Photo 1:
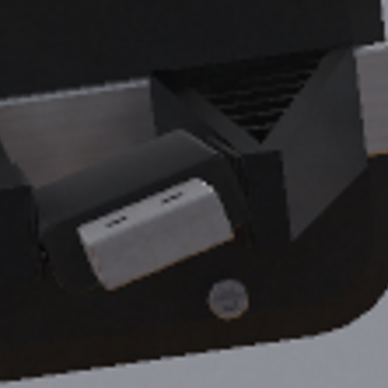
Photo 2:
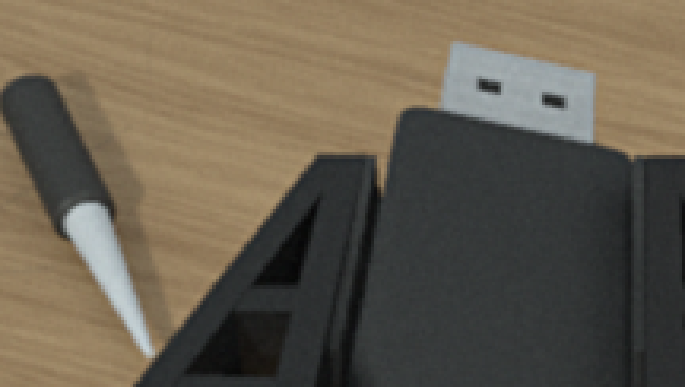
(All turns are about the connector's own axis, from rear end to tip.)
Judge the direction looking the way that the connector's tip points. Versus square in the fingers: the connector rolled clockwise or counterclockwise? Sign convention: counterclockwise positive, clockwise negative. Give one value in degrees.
-15
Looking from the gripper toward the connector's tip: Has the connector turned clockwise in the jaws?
yes
